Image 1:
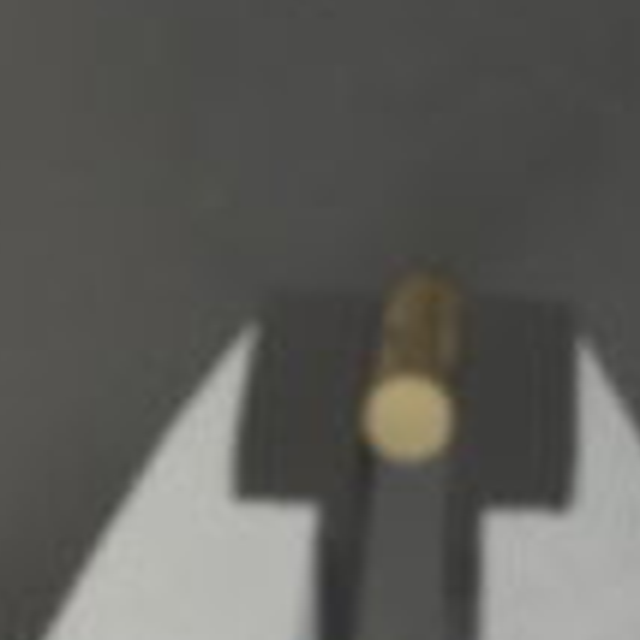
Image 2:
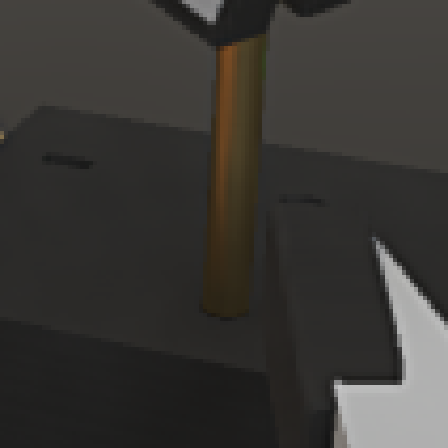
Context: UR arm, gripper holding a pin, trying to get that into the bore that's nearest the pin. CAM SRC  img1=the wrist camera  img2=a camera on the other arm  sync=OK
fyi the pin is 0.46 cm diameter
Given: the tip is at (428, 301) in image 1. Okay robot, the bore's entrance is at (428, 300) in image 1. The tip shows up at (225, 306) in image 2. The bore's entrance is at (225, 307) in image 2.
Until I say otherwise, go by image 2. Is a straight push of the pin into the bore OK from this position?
Yes. It's lined up and straight, so slide it straight in.
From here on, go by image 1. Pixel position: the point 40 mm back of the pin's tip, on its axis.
(412, 396)
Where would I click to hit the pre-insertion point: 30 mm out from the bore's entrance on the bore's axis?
(417, 367)
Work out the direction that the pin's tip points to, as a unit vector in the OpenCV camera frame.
[0.00, -0.18, 0.98]
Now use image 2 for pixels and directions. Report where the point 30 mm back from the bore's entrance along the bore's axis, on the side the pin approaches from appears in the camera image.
(244, 7)
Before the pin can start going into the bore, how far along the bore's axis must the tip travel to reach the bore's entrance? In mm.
0.2 mm
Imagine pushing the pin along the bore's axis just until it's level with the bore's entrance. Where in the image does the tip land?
(225, 307)
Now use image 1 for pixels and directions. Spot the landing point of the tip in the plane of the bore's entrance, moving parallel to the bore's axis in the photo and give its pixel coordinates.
(428, 301)
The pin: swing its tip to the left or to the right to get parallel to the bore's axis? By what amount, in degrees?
0°
